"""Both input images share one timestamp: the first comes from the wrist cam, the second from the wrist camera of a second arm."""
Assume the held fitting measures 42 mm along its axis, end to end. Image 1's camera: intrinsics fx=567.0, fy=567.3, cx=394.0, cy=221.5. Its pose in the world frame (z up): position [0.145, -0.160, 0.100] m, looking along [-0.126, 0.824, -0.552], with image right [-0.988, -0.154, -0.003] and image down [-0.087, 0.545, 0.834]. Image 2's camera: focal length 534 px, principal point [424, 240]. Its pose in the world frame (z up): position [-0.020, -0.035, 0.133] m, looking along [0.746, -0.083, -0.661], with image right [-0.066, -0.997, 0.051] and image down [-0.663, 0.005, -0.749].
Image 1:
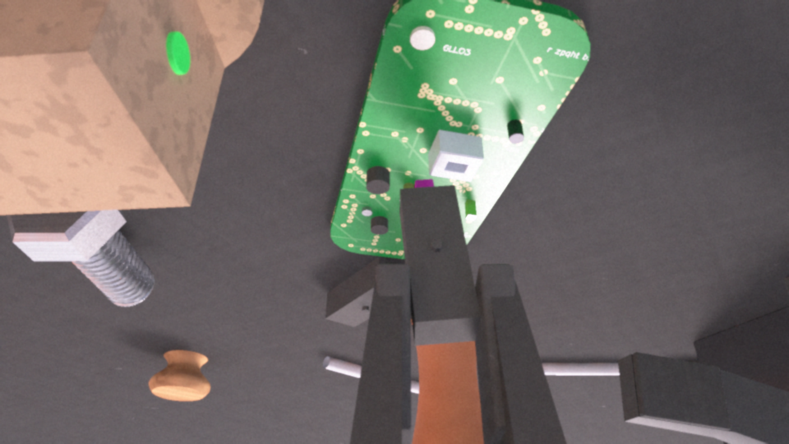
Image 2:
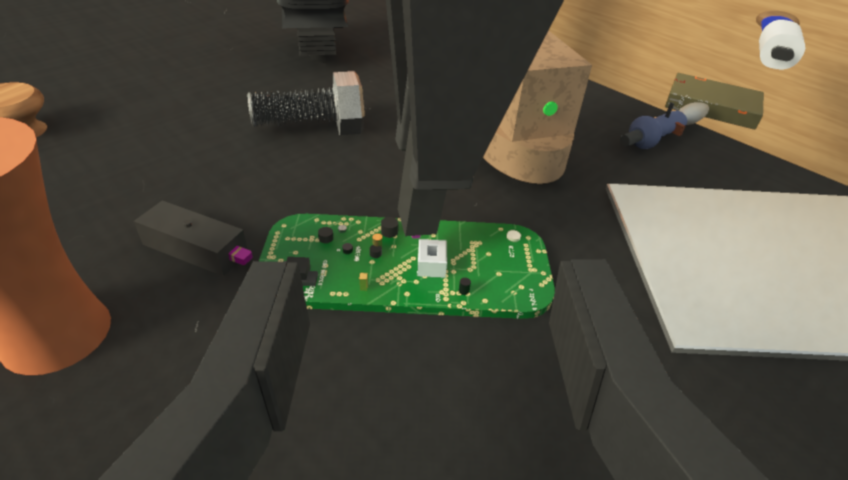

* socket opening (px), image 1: [456, 167]
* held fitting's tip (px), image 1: [423, 182]
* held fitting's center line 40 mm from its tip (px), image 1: [445, 324]
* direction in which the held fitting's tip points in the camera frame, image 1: [-0.08, -0.79, 0.61]
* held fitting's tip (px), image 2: [414, 234]
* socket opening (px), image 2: [432, 250]
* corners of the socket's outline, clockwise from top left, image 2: [427, 244], [437, 245], [437, 255], [427, 255]
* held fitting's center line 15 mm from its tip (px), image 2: [420, 202]
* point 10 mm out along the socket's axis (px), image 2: [434, 227]
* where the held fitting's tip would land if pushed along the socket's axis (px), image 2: [414, 236]
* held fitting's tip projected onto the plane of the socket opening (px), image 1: [423, 179]
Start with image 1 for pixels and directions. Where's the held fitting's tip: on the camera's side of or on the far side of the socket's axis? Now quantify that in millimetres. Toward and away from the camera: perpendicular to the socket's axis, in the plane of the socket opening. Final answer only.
far side, 4 mm
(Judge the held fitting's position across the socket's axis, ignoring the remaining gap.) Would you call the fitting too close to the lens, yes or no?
No
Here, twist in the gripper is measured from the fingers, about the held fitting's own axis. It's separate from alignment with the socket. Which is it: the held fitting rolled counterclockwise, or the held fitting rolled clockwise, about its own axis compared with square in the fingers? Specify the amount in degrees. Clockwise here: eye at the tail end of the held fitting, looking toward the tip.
0 degrees
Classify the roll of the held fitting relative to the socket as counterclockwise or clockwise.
counterclockwise
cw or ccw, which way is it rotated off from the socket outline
ccw
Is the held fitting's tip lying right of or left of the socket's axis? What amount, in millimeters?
left, 8 mm
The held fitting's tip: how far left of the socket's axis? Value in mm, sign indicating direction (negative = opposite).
+8
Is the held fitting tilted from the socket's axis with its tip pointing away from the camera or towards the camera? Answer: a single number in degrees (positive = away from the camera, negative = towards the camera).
+4
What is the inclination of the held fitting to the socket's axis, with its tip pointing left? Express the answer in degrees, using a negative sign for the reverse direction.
+5
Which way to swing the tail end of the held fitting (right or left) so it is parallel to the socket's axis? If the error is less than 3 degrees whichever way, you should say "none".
left
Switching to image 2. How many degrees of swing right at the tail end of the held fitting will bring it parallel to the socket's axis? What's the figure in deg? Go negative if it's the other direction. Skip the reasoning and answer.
-5
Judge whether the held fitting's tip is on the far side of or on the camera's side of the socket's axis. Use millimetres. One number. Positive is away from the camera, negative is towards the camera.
+6
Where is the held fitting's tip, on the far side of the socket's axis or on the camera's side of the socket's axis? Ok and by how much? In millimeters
far side, 6 mm
